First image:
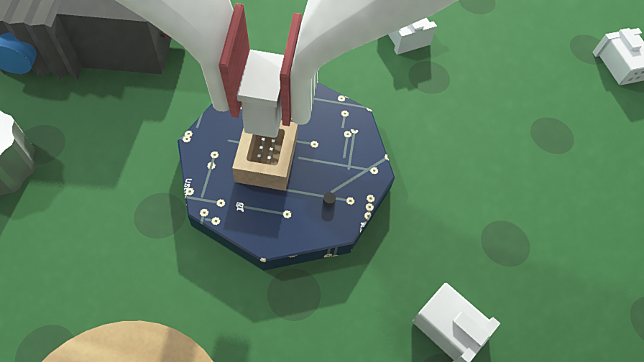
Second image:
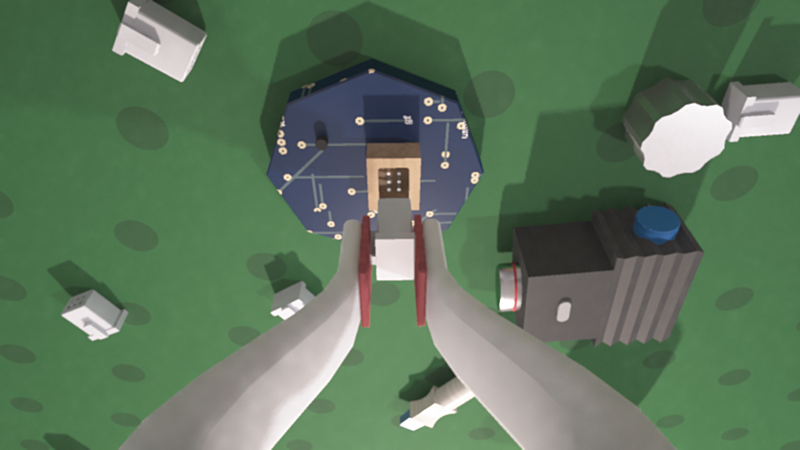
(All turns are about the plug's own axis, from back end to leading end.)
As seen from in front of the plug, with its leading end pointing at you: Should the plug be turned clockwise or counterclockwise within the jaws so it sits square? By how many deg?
0°
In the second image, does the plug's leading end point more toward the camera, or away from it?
away
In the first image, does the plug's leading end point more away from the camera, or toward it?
away
